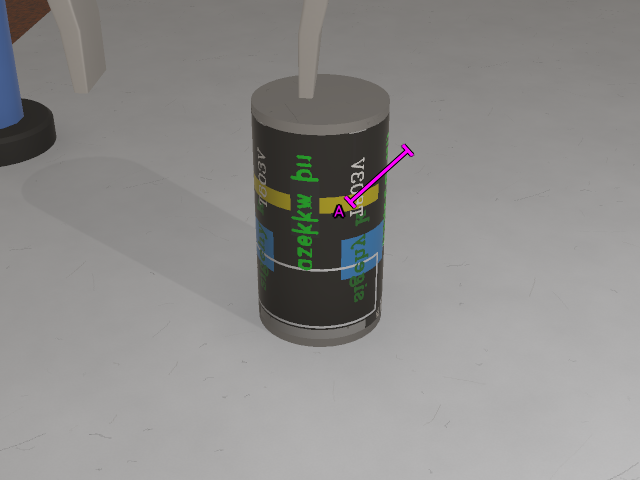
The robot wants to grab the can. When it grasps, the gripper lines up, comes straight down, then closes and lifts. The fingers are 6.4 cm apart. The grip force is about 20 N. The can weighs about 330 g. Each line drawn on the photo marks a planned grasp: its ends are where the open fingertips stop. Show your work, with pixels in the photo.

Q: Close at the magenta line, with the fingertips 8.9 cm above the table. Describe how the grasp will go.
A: Open fingertips: (350, 201) and (407, 150)
Way in: clear.
The fingers overlap it by 3.3 cm from their tips.
They meet a corner or a slope.
That's too steep for friction to hold.
Answer: It slips out as the fingers close.
